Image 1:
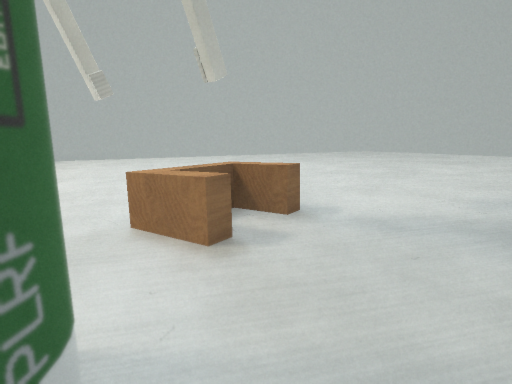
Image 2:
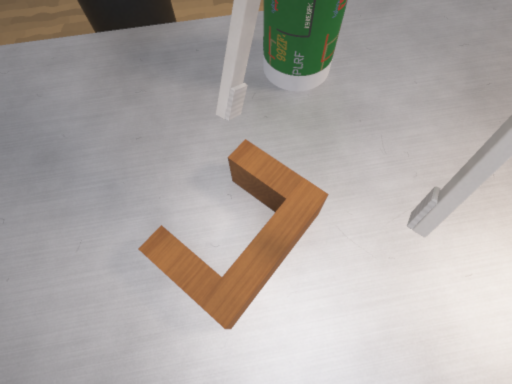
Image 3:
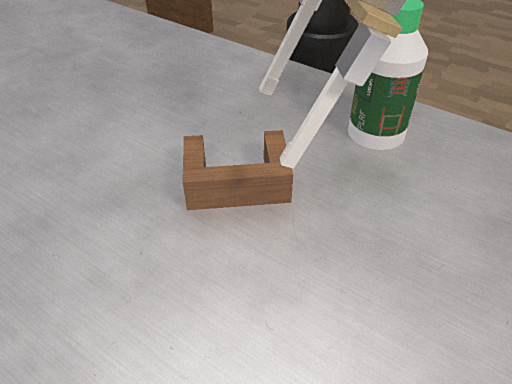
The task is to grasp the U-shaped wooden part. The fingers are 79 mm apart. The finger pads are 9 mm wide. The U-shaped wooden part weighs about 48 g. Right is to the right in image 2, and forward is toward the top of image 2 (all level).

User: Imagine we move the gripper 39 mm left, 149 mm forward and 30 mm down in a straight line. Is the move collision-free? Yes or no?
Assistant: No
